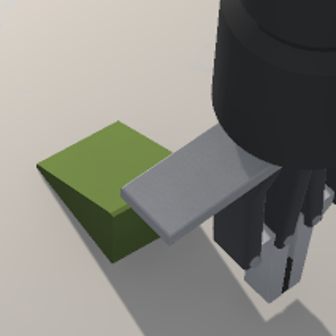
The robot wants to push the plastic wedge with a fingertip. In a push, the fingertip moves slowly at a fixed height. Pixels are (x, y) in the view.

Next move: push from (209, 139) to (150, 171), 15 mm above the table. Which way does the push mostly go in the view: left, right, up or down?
left

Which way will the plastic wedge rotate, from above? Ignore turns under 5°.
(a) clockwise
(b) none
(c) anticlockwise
b
